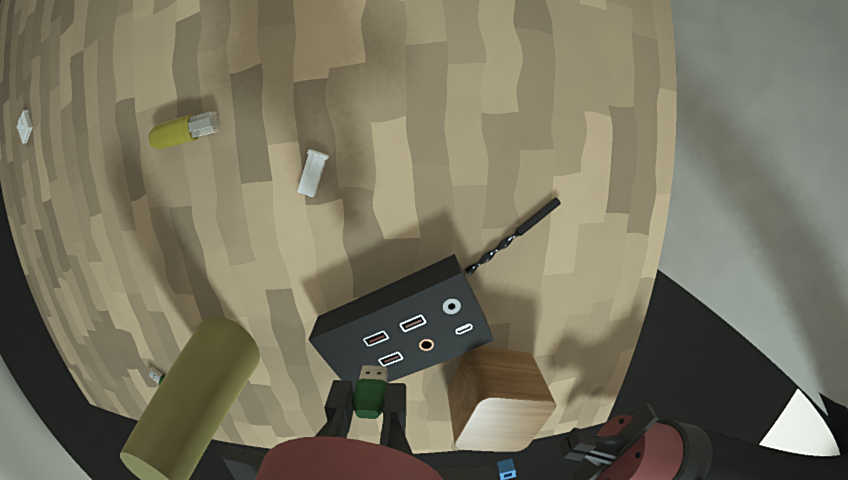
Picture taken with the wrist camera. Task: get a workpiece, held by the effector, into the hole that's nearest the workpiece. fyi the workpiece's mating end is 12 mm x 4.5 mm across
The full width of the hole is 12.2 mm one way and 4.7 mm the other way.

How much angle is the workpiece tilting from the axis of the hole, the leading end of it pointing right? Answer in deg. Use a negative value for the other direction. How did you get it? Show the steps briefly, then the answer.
Leading end at (375, 369)
30 mm back along its center line: (367, 413)
If it were straight, that would be at (370, 416)
The difference has a component of 3.3 px left
At about 2.46 px/mm, that's 3.3 / 2.46 = 1.3 mm
Its back end leans asin(1.3 / 30) = 2° that way, so its leading end points right
Answer: 2

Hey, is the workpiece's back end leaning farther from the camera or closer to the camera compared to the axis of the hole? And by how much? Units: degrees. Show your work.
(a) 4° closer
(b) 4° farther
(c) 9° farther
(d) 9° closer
If it were straight, the workpiece would be seen about 43° from end-on
It's seen about 39° from end-on
Its back end leans 43 - 39 = 4° closer to the camera, so its leading end points farther from the camera
Answer: a

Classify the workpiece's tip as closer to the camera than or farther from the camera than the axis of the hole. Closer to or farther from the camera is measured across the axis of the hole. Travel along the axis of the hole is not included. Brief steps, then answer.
Leading end at (375, 369), hole at (375, 338)
Gap along the axis ≈ 28.2 mm
Pushed straight in, it lands at (379, 334)
Its miss has a component of 4.4 px closer to the camera
Scale that way ≈ 1.43 px/mm
Offset = 4.4 / 1.43 = 3.1 mm
Answer: closer

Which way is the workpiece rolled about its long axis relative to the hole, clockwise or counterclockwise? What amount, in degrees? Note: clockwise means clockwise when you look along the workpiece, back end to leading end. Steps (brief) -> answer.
Across its leading end, its midline runs from (362, 368) to (387, 369)
Matched to the hole, that would run from (364, 372) to (386, 365)
So it's rolled about 27° clockwise
Answer: clockwise, 27°
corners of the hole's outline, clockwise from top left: (364, 339), (383, 331), (387, 337), (368, 345)
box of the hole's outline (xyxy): [364, 331, 387, 345]
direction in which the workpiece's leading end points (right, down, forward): [-0.01, -0.29, 0.96]
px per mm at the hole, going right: 1.8
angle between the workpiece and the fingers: 0°
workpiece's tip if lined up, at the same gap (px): (371, 373)
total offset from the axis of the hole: 3.4 mm
